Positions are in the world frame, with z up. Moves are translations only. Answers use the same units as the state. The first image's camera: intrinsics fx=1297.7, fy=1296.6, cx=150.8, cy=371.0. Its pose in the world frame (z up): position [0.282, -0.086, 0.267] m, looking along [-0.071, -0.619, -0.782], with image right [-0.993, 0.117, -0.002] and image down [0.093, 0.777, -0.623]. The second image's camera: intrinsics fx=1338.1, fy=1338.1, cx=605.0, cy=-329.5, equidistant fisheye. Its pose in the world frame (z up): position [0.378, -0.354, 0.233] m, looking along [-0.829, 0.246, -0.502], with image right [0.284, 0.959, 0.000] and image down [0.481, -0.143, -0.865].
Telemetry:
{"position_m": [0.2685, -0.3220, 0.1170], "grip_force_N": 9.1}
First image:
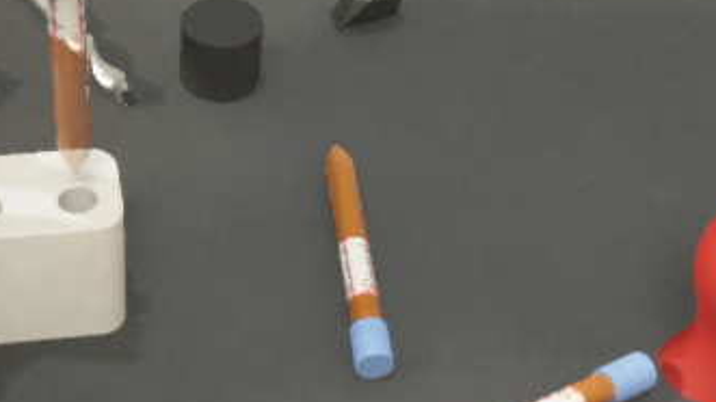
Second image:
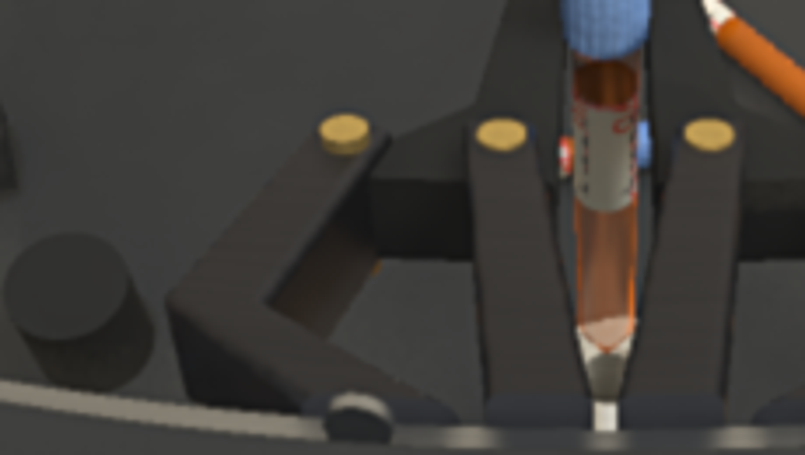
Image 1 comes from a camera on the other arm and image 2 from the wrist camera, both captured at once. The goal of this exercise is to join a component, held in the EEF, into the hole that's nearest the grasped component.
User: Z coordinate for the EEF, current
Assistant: 0.1170
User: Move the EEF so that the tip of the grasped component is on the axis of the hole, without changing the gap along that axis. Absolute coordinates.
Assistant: [0.2686, -0.3216, 0.1170]
